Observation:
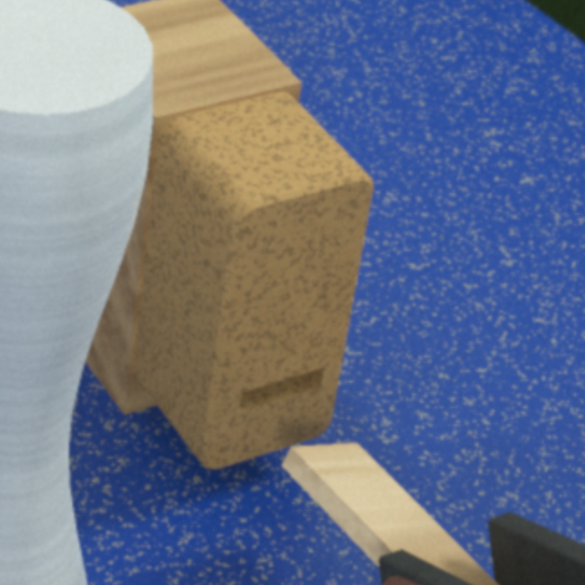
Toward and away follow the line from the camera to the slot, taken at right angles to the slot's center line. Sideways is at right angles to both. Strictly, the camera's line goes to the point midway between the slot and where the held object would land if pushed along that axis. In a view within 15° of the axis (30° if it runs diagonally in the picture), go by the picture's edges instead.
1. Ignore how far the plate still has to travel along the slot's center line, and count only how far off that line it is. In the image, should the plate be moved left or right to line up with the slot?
Right
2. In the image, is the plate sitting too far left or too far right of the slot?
Left
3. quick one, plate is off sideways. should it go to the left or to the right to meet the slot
to the right
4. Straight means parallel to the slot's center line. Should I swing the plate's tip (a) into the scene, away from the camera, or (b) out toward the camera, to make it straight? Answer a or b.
a
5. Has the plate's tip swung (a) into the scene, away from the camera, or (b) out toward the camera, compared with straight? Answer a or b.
b
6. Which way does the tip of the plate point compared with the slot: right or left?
Left
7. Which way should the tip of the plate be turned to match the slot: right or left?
Right
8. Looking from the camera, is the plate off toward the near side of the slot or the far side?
Far side
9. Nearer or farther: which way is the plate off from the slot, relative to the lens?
Farther
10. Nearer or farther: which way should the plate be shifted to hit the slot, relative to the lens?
Nearer
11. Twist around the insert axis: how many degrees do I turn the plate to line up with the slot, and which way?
21.1°, counterclockwise
